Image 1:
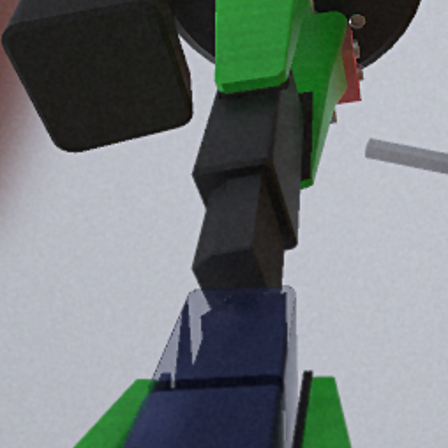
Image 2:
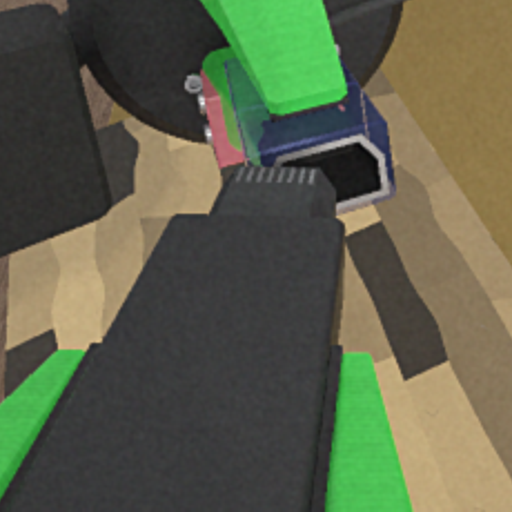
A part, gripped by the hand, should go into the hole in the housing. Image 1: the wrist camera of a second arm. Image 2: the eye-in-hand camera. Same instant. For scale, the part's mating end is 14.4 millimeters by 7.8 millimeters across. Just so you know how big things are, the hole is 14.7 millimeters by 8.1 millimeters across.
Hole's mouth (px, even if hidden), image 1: [245, 355]
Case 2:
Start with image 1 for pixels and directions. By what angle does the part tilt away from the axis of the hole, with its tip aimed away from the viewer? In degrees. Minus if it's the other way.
17
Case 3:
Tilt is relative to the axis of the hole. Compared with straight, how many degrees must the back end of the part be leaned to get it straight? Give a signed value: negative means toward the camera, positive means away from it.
+17°
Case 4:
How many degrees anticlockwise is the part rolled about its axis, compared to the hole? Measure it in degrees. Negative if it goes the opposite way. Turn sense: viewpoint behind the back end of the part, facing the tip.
-10
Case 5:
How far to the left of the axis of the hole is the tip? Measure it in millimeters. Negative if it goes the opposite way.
3
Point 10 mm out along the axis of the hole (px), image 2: [343, 218]
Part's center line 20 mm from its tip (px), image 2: [244, 304]
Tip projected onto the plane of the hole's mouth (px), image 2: [275, 181]
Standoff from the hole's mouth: 3 mm
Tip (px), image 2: [279, 194]
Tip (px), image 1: [234, 291]
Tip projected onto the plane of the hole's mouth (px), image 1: [229, 308]
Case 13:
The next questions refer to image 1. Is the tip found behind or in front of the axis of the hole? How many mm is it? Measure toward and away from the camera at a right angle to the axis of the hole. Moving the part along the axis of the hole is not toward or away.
In front, 6 mm
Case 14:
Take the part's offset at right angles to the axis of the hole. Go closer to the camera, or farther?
Farther.
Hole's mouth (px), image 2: [325, 178]
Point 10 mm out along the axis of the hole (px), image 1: [257, 302]
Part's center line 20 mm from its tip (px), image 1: [252, 180]
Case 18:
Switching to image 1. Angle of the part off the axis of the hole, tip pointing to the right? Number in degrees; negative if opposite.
6
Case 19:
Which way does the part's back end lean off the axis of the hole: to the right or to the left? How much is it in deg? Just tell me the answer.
Left, 6 deg
